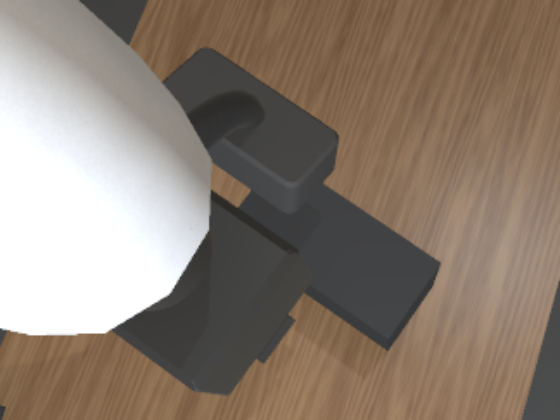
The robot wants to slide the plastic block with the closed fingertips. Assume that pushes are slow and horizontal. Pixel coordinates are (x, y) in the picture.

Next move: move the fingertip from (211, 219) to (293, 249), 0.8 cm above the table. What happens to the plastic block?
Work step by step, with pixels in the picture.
In the picture, it goes mostly right.
The center of mass is at (336, 258). Projected to the push's height, it's at (339, 267).
The push's line passes through the center of mass.
Pushing right, through the center of mass, slides it with almost no turn.
Answer: It slides along with almost no turn.
